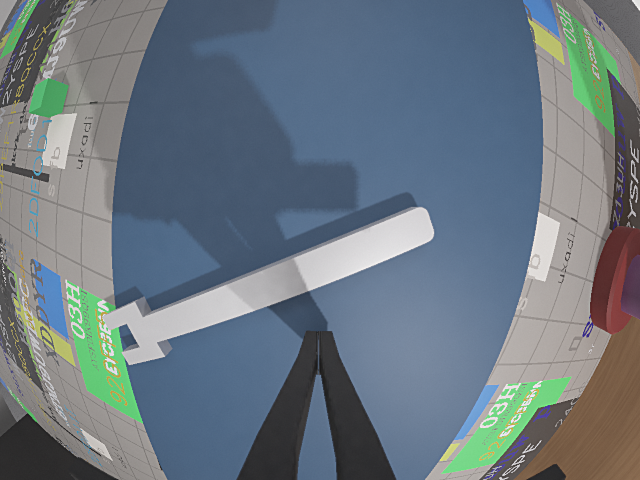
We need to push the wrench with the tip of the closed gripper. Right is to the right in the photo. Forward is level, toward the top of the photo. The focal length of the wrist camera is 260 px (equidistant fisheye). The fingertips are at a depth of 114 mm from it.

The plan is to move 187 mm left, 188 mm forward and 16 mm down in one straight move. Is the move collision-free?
No.

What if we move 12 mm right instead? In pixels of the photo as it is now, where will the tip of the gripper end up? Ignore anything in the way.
[345, 340]
